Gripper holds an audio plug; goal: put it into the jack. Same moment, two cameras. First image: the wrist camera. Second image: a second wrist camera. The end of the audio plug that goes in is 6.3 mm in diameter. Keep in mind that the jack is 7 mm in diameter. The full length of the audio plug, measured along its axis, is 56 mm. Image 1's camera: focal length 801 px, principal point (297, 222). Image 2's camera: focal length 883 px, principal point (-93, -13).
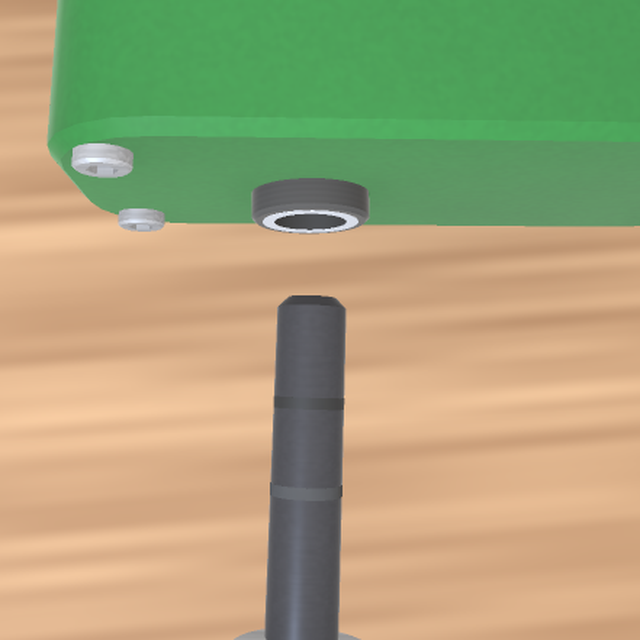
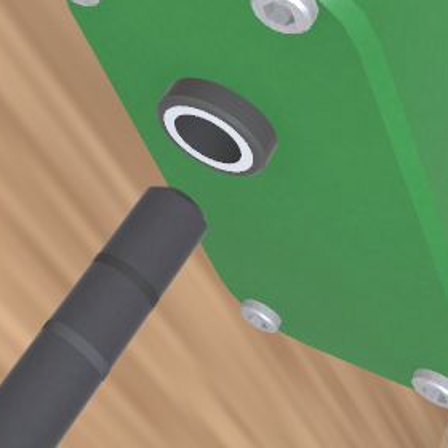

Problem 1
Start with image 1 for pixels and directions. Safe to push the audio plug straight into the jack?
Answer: Not yet. Tilt the audio plug's tail end 2° to the right, pivoting on its tip. Shift the audio plug 1.4 mm away from the viewer. Then push it straight in.
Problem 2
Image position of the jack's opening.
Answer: (310, 221)
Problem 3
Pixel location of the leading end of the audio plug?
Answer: (312, 297)
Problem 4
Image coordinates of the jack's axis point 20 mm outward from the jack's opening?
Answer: (311, 436)
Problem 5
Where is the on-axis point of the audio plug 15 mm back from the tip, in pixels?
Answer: (306, 466)
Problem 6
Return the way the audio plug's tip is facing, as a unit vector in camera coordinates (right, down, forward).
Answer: [0.04, -0.98, 0.20]
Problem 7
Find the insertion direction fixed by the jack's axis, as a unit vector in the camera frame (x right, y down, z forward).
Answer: [0.00, -0.97, 0.23]
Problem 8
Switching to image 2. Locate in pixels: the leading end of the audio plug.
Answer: (181, 203)
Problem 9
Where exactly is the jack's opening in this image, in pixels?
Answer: (207, 139)
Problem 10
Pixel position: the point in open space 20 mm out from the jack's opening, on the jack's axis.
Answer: (98, 307)
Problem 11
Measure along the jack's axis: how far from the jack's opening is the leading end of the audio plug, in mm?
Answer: 7.6 mm
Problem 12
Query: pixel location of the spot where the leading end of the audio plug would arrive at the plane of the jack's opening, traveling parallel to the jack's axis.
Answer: (220, 142)
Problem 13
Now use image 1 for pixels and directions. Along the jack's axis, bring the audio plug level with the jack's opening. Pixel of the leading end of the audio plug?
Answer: (311, 218)
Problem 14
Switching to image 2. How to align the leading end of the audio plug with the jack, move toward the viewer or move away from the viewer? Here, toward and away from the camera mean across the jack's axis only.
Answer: Away
